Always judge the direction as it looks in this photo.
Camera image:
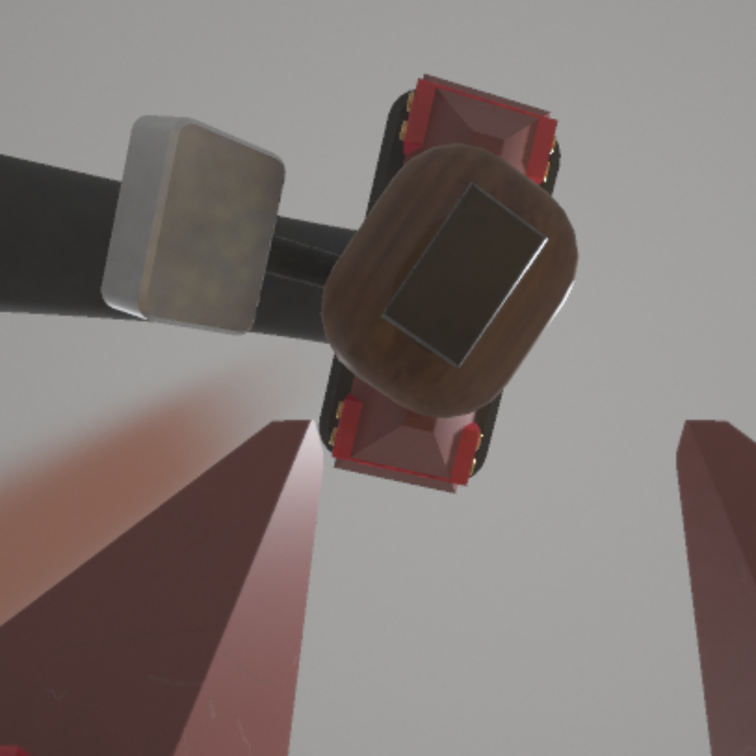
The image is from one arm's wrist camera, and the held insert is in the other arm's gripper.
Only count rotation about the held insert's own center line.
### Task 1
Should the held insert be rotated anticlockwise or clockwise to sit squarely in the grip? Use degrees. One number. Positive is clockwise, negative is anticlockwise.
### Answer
-20.7
